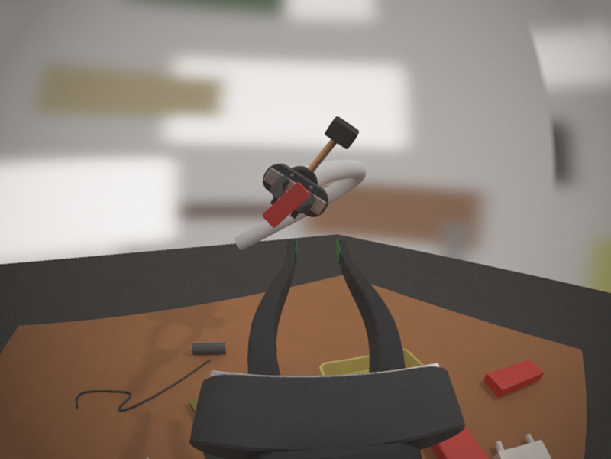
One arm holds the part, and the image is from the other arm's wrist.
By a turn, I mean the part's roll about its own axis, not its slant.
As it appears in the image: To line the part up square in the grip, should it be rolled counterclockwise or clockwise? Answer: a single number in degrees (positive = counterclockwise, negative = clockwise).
+15
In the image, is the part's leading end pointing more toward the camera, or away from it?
toward
